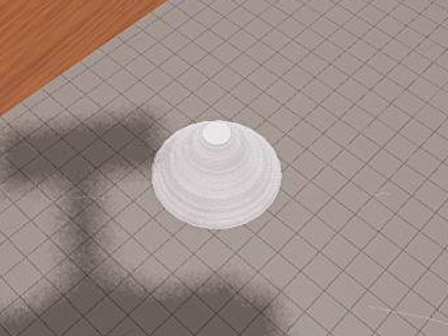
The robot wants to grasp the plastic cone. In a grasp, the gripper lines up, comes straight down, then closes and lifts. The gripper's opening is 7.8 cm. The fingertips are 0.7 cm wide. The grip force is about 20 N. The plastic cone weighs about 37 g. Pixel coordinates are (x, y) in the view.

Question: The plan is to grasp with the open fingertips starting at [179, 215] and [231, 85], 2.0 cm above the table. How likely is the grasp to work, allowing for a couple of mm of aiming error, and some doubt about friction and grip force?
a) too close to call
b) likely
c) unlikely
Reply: c
